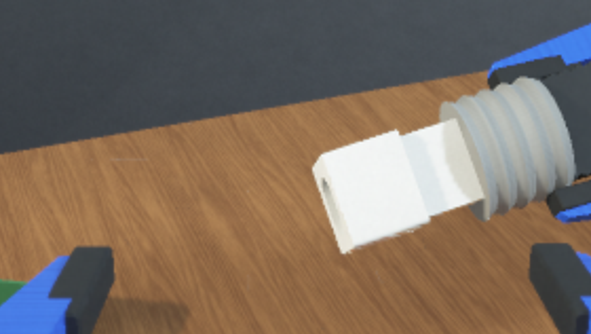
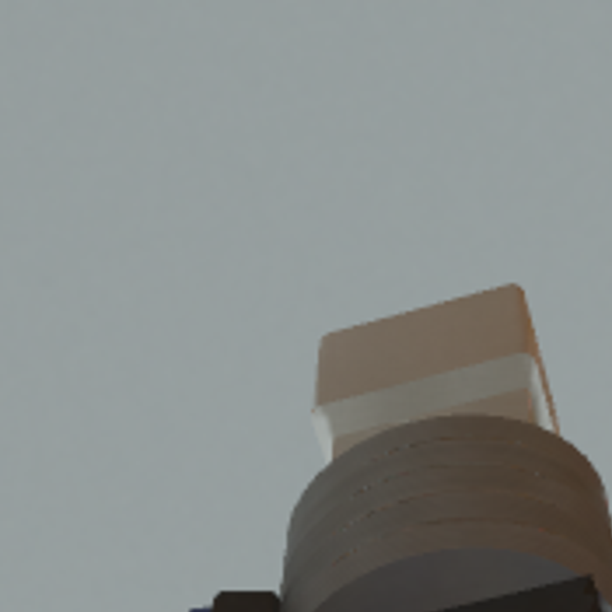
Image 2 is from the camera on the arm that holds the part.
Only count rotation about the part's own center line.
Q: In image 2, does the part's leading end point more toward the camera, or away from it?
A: away
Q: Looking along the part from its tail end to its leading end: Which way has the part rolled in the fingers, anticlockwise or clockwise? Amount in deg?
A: 15° anticlockwise
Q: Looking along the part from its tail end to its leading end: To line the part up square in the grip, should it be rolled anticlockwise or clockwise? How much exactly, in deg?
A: 15° clockwise
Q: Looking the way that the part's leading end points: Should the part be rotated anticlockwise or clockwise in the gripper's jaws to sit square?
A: clockwise
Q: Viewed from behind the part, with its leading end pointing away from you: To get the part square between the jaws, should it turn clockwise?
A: yes
